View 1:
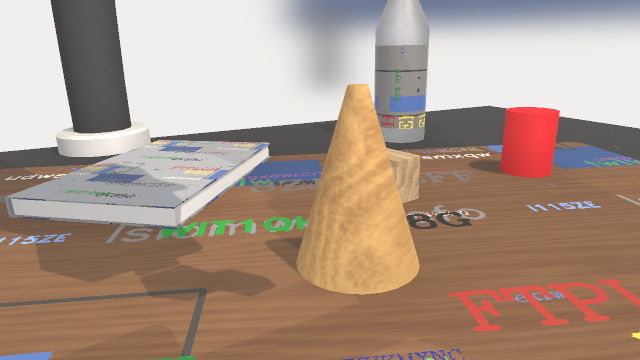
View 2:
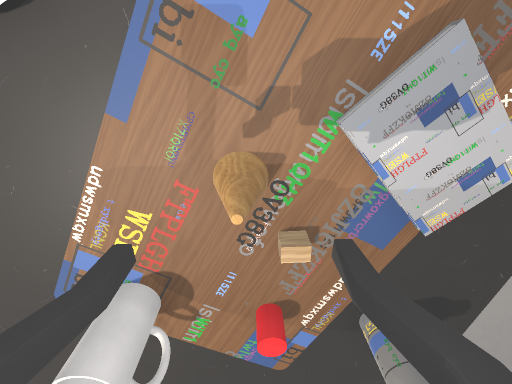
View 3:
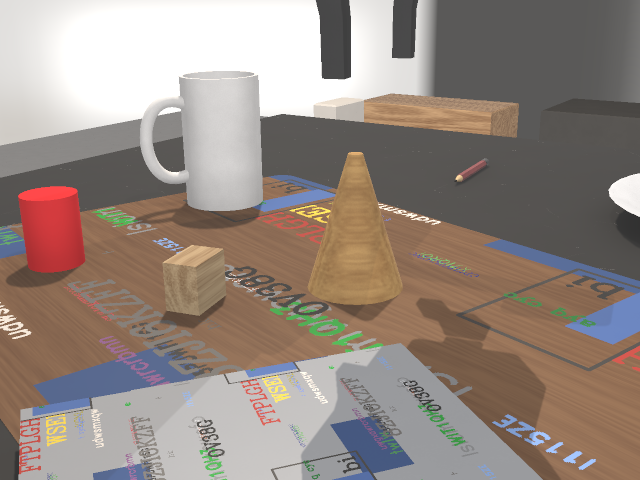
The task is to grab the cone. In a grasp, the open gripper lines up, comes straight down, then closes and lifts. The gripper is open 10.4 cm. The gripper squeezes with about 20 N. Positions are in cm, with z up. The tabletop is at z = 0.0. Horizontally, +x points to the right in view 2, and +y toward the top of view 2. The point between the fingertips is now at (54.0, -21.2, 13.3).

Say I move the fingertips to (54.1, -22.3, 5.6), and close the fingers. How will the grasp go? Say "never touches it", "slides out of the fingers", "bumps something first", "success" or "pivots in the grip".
success

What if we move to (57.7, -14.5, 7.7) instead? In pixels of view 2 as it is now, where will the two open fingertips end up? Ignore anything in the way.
(211, 107) and (377, 105)

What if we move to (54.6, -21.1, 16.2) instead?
(116, 298) and (369, 291)
